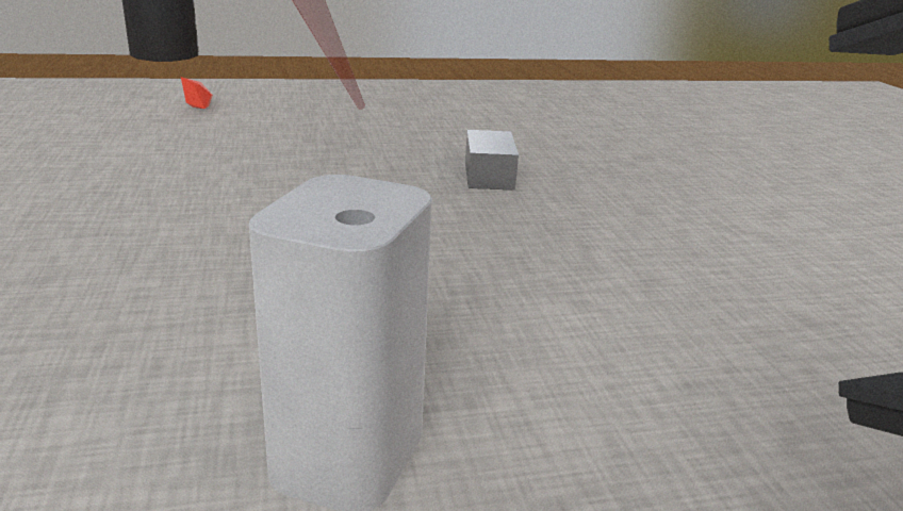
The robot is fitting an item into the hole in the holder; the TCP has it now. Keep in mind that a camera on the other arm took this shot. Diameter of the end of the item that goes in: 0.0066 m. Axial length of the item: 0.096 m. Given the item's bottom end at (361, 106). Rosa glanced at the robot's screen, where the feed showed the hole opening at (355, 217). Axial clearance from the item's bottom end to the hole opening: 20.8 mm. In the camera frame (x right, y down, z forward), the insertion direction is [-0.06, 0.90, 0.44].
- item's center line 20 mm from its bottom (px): (312, 6)
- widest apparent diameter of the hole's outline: 40 px
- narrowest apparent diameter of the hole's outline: 16 px
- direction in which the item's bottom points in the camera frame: [0.23, 0.53, 0.82]
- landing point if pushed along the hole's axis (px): (361, 225)
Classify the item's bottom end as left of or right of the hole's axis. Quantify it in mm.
right, 1 mm
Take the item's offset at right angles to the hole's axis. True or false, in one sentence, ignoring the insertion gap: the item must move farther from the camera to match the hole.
True, it must move farther from the camera.
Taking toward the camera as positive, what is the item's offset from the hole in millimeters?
3 mm
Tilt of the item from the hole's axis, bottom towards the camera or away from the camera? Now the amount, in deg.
away, 29°
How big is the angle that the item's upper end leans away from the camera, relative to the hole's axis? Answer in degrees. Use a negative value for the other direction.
-29
